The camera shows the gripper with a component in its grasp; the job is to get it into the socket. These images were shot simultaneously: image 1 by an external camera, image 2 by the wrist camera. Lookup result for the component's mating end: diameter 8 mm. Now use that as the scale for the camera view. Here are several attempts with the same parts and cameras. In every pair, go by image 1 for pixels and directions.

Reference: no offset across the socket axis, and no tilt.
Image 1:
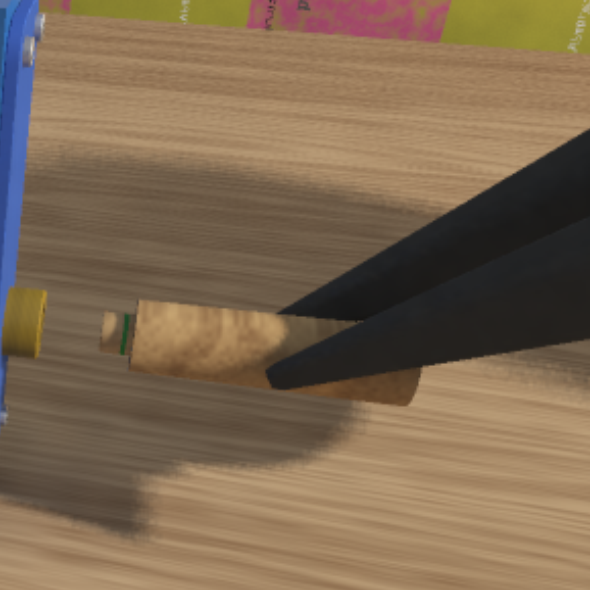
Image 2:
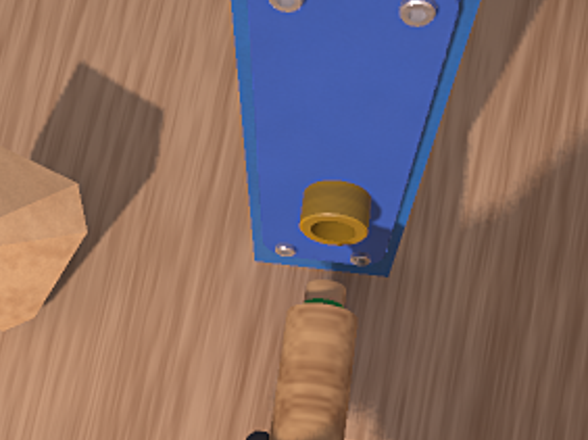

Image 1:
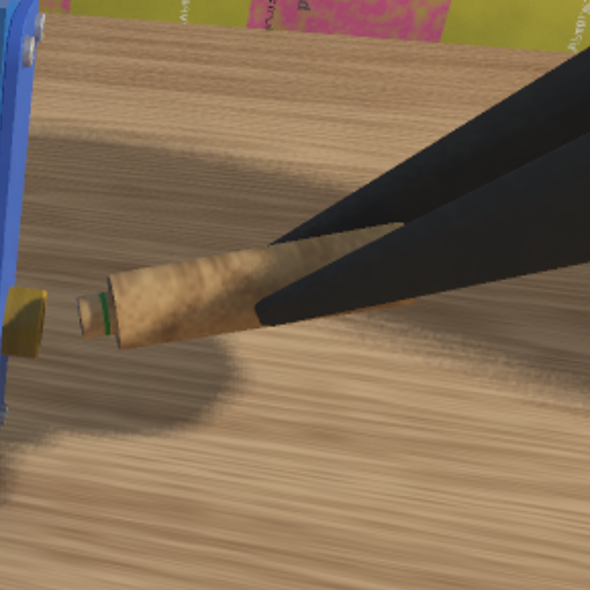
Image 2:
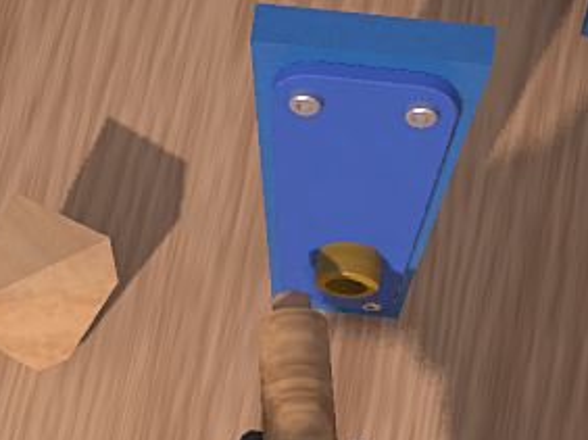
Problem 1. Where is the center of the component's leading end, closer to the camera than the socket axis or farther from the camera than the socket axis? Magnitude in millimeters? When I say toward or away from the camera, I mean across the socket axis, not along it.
Closer, 13 mm
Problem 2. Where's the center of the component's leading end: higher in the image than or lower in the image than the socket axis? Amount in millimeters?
Higher, 2 mm
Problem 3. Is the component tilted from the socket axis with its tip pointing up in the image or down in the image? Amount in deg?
Down, 16.3°
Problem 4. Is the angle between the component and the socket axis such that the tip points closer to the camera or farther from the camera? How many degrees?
Closer, 3.3°
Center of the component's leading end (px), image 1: [80, 318]
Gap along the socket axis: 7 mm

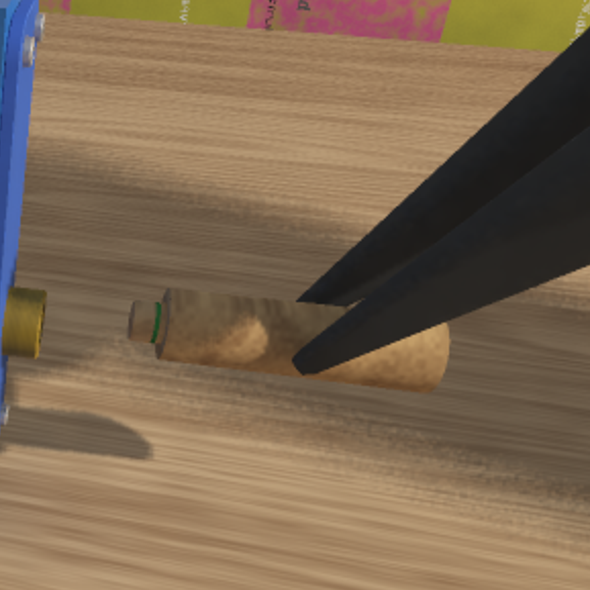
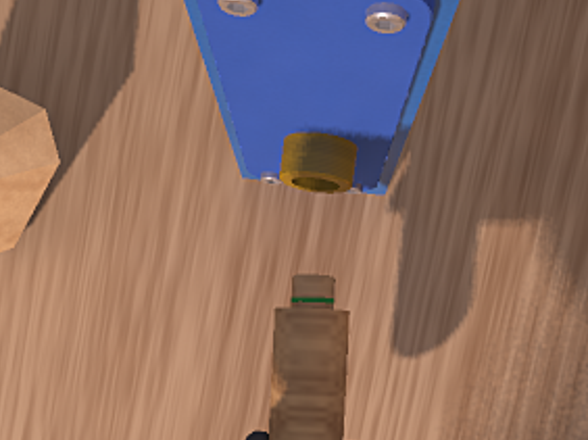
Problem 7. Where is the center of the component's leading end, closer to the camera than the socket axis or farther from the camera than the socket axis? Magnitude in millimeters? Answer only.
Farther, 1 mm
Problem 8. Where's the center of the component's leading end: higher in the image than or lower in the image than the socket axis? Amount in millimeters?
Higher, 3 mm
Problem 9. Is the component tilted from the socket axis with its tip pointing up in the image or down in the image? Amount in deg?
Up, 0.1°
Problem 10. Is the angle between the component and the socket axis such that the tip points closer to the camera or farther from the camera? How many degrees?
Closer, 5.4°
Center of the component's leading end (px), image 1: [131, 320]
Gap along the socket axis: 17 mm
